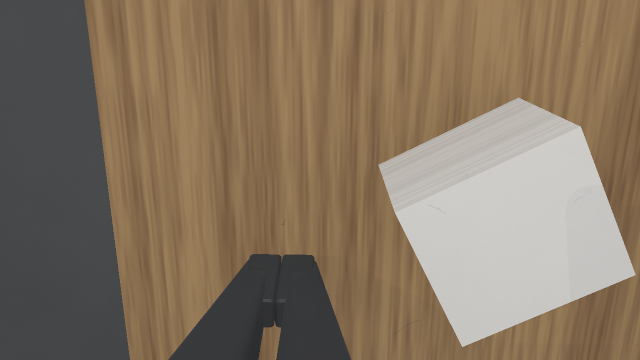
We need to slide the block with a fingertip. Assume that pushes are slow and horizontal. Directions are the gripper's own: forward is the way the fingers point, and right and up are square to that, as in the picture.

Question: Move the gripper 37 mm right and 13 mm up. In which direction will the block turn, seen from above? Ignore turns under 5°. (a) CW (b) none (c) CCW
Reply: b

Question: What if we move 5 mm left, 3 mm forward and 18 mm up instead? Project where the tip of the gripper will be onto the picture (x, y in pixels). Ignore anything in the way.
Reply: [263, 198]

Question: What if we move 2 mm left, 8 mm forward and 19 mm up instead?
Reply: [276, 189]
